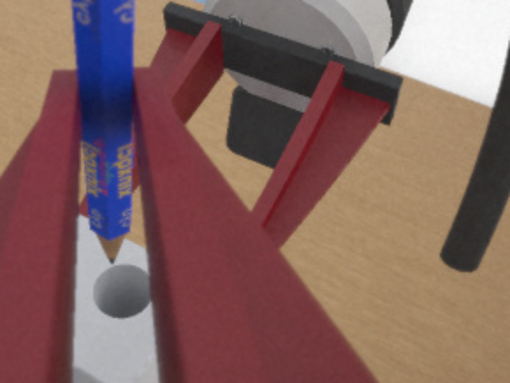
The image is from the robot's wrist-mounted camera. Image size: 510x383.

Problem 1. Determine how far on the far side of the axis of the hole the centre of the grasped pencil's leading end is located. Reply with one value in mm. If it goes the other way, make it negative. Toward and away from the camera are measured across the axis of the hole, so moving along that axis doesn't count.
-0.4
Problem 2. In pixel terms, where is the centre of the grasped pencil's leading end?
[112, 262]
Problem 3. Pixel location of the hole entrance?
[122, 290]
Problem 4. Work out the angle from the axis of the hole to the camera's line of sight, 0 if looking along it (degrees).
25°
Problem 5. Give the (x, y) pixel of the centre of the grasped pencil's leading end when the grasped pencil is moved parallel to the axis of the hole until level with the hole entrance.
[122, 292]
